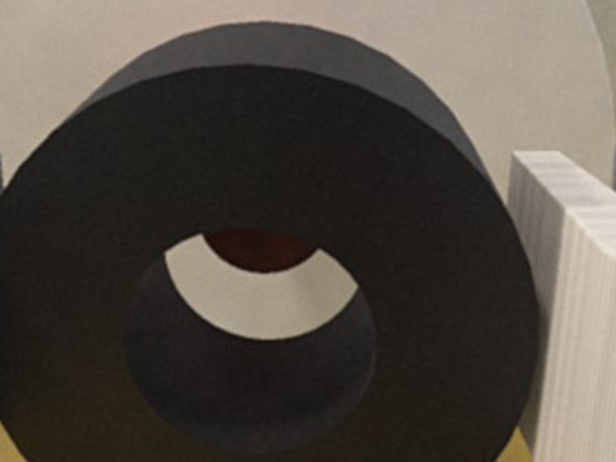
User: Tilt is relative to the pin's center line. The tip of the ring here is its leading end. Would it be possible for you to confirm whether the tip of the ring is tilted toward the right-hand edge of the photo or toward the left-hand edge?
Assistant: It is tilted toward the right-hand edge.
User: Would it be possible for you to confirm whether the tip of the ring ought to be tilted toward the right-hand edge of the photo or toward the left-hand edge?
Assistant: It ought to be tilted toward the left-hand edge.
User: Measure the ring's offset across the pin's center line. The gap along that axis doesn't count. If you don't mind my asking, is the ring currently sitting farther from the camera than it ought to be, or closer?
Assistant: farther
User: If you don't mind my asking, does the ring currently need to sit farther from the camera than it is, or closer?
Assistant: closer
